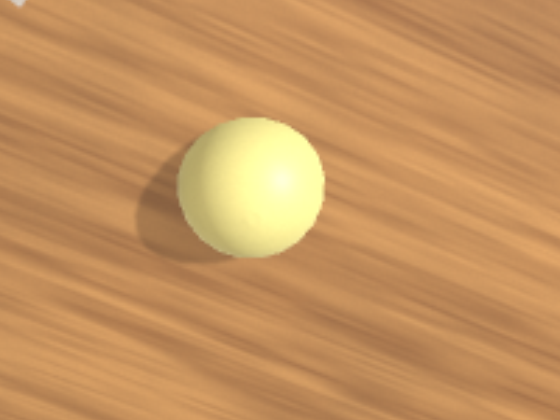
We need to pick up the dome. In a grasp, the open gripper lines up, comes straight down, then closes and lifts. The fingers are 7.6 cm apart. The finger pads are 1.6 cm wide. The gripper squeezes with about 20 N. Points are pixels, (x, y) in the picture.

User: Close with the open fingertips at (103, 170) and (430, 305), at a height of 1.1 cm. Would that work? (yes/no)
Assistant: no
